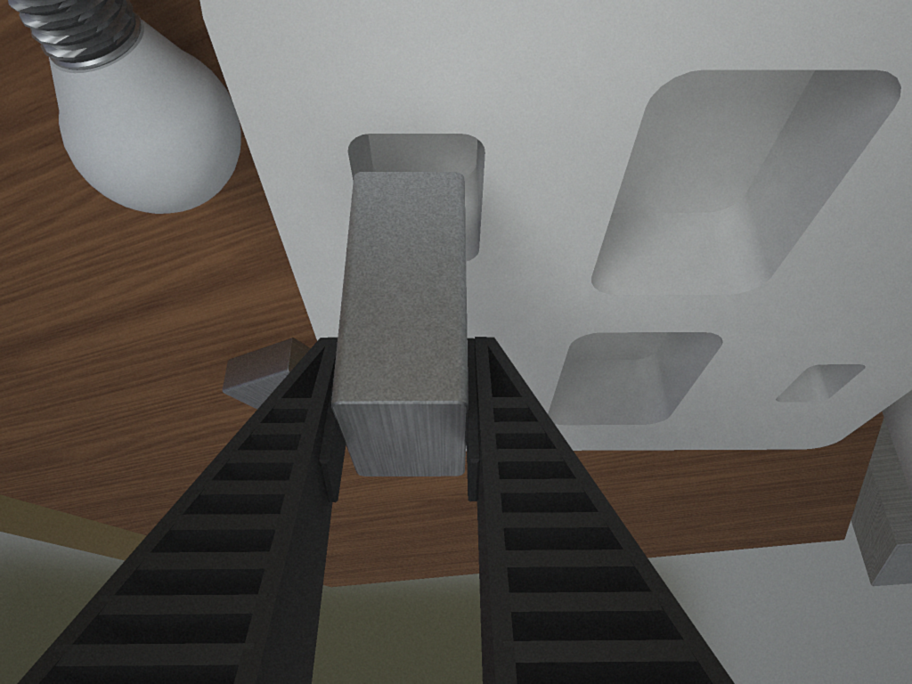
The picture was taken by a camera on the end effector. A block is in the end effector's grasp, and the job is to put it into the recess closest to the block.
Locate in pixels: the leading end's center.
(413, 230)
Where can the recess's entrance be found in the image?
(419, 206)
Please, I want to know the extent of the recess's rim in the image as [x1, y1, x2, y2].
[344, 133, 486, 262]
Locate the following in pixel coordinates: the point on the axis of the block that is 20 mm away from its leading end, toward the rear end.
(410, 307)
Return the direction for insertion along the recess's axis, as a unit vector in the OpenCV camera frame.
[-0.01, -0.87, 0.50]
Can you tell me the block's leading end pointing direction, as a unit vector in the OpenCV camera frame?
[-0.01, -0.87, 0.50]
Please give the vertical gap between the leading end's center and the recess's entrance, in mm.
8.7 mm
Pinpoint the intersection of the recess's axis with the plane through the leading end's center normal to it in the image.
(419, 236)
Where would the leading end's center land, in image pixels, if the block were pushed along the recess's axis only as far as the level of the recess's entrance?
(414, 200)
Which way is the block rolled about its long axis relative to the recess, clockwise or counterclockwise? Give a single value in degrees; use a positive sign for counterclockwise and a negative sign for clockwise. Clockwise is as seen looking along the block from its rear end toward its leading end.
0
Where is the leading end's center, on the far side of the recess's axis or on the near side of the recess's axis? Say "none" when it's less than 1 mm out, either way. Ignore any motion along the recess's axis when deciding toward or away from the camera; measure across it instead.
near side
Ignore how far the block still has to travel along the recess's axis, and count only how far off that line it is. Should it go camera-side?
No.
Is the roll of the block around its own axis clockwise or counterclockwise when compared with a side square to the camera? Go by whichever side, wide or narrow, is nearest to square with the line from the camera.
counterclockwise
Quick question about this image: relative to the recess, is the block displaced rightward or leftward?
It's displaced leftward.
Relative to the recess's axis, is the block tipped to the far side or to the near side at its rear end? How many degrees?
0°
